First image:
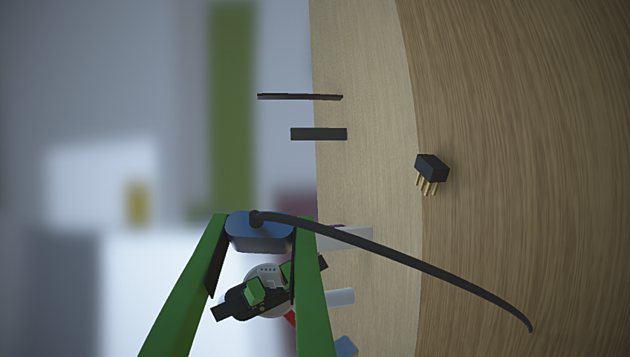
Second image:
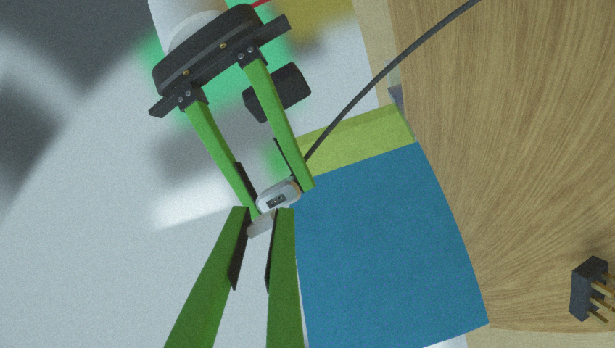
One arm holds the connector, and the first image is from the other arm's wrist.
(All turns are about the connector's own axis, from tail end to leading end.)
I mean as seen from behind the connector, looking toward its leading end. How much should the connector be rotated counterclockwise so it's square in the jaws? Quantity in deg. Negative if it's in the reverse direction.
-30.8

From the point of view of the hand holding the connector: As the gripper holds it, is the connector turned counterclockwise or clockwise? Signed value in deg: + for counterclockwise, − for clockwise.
30.8

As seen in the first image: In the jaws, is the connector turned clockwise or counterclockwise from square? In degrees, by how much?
Clockwise, 30.8°

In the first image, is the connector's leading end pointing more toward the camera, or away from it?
Toward
